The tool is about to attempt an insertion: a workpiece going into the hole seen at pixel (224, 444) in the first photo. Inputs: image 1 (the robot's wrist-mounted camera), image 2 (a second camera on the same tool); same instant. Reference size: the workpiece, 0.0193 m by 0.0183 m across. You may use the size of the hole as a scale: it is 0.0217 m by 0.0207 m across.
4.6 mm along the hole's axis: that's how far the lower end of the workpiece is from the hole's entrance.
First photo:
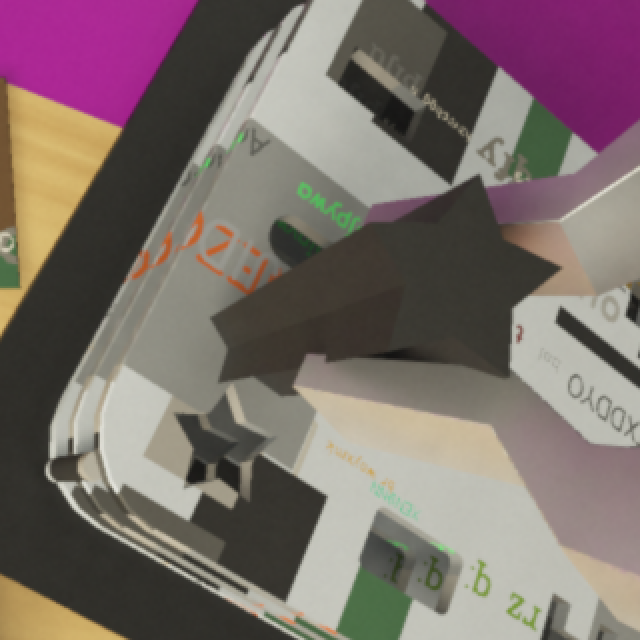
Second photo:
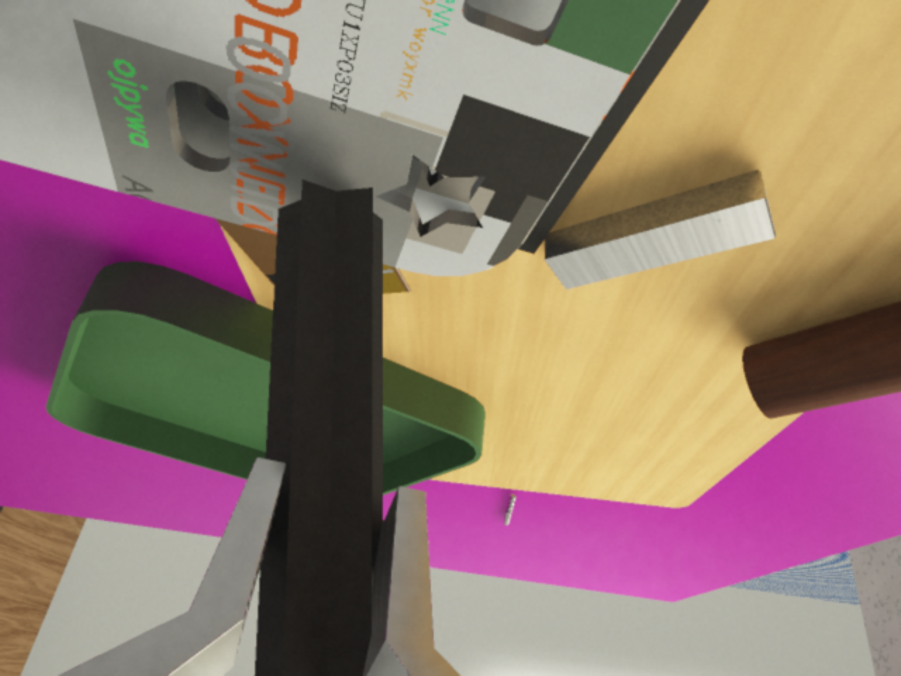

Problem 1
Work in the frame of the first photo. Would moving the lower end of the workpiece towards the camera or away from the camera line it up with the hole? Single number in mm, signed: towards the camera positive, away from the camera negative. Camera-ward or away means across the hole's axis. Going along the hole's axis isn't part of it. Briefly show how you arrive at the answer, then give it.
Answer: The first photo: tip at (257, 345), hole at (224, 444)
The second photo: tip at (333, 206), hole at (435, 200)
Let g be the gap along the axis, d the offset away from the first photo's camera, and s the offset downward in the first photo
s ≈ -16.0 mm
In the first photo it looks 8.2 mm out along the axis: 0.47 g + 0.88 d + 0.1 s = 8.2
In the second photo it looks 4.4 mm out along the axis: 0.73 g - 0.58 d - 0.37 s = 4.4
Solving: g = 4.8 mm, d = 8.6 mm
=> 8.6

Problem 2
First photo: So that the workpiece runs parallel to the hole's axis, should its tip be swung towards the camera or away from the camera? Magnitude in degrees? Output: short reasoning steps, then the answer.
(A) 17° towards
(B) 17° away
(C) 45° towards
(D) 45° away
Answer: If it were straight, the workpiece would be seen about 32° from end-on
It's seen about 15° from end-on
Its rear end leans 32 - 15 = 17° towards the camera, so its tip points away from the camera
=> A

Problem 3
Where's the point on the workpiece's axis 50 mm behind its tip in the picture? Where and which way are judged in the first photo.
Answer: (355, 313)

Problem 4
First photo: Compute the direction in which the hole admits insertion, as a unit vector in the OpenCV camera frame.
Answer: [-0.43, 0.16, 0.89]

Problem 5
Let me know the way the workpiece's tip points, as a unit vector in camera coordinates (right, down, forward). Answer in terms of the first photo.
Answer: [-0.15, 0.09, 0.98]

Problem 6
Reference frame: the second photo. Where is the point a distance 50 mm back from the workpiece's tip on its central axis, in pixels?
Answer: (326, 488)

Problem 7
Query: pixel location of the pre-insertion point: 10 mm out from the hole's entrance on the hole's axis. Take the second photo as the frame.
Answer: (428, 241)

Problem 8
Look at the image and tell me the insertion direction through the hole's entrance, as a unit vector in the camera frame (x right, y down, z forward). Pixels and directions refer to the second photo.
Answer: [0.11, -0.85, 0.51]

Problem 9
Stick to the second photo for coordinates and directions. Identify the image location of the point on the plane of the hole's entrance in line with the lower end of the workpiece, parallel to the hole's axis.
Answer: (338, 187)

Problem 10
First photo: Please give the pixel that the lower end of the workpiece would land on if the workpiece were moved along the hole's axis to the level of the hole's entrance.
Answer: (244, 349)

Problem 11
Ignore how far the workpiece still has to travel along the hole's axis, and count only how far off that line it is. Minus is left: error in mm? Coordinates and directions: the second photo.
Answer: -17.9 mm

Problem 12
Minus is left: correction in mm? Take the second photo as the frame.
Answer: 17.9 mm
